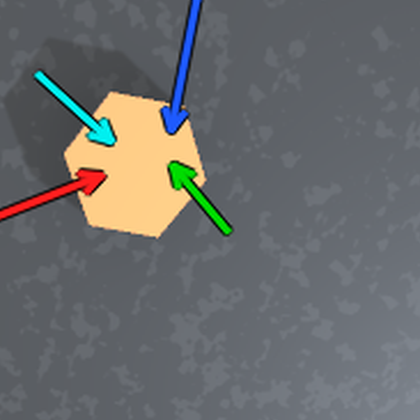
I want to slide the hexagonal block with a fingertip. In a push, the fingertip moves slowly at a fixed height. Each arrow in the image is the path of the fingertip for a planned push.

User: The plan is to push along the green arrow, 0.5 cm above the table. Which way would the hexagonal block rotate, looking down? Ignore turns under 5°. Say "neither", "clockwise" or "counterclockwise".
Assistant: counterclockwise
